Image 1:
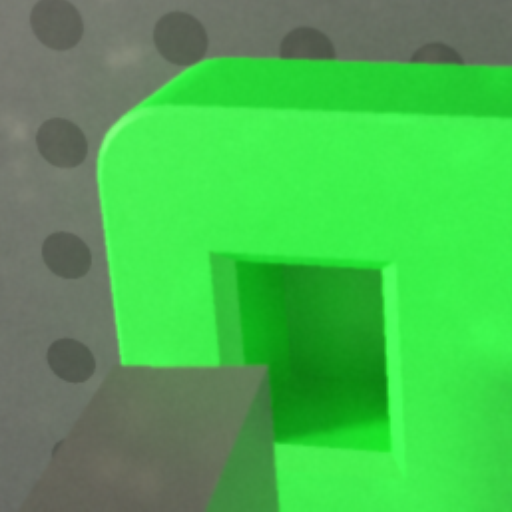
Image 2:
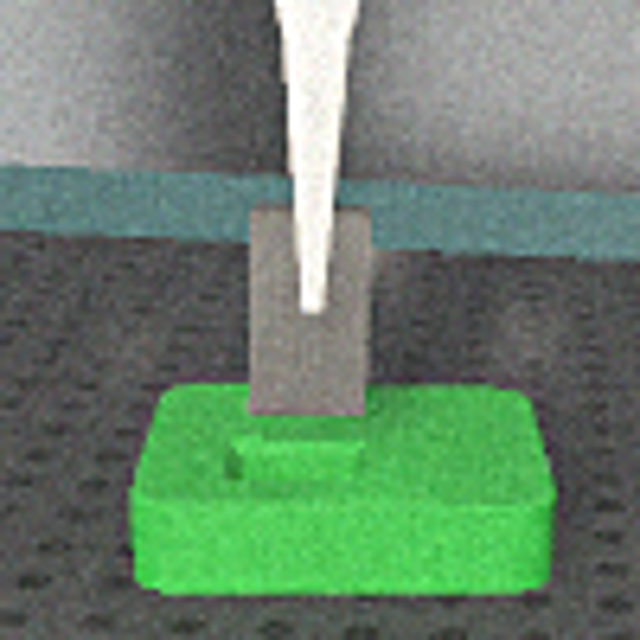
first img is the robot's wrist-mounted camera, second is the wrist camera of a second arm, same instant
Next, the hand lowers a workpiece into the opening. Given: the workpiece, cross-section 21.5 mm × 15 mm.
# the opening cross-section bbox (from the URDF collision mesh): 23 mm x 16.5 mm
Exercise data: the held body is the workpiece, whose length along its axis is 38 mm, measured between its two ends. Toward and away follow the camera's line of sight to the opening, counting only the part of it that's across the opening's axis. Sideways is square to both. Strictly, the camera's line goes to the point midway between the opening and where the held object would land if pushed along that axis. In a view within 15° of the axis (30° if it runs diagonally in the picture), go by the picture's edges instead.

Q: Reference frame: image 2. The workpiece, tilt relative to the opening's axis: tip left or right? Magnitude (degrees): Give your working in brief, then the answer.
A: Tip at [307, 407]
10 mm back along its center line: [308, 355]
If it were straight, that would be at [308, 356]
The difference has a component of 0.3 px right
At about 5.4 px/mm, that's 0.3 / 5.4 = 0.1 mm
Its back end leans asin(0.1 / 10) = 1° that way, so its tip points left
So: left, 1°

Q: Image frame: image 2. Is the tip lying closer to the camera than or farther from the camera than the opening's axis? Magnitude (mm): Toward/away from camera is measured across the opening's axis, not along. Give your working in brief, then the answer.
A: Image 2: tip at [307, 407], opening at [296, 459]
Image 1: tip at [202, 456], opening at [309, 368]
Let g be the gap along the axis, d the offset away from image 2's camera, and s the offset to the right in image 2
s ≈ 2.0 mm
In image 2 it looks 9.9 mm out along the axis: 0.93 g + 0.37 d = 9.9
In image 1 it looks -4.9 mm across the axis (right is positive): 0.86 d + 0.51 s = -4.9
Solving: g = 13.4 mm, d = -6.9 mm
So: closer, 6.9 mm

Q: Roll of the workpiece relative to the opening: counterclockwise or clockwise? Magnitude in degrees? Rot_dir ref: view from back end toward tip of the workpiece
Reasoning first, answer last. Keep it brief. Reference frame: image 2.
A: Across its tip, its midline runs from [252, 406] to [362, 407]
Matched to the opening, that would run from [252, 406] to [362, 407]
So it's rolled about 0°
So: 0°

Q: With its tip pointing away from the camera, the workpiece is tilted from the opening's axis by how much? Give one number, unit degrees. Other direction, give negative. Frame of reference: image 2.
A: -6

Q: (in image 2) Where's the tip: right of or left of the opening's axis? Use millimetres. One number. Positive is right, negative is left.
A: +2.0

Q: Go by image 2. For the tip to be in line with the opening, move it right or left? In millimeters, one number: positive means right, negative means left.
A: -2.0
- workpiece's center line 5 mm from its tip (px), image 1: [187, 489]
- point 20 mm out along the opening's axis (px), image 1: [241, 487]
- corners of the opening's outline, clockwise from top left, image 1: [227, 269], [377, 277], [387, 463], [245, 452]
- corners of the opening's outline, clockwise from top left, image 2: [239, 443], [356, 444], [356, 476], [233, 475]
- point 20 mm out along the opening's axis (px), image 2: [297, 361]
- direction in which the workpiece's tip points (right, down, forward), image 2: [-0.05, 0.98, 0.19]
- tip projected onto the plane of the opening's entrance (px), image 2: [307, 472]
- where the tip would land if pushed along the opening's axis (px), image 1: [250, 381]

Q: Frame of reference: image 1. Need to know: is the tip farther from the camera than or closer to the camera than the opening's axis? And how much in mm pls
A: farther, 5.4 mm

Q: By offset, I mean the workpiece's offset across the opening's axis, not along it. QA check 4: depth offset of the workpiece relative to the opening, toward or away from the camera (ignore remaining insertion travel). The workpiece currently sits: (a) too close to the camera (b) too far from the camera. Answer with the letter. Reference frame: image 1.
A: b

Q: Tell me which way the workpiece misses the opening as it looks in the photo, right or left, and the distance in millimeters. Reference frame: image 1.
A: Left, 4.7 millimeters

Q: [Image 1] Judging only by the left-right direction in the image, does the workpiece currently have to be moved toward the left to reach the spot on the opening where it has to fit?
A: No
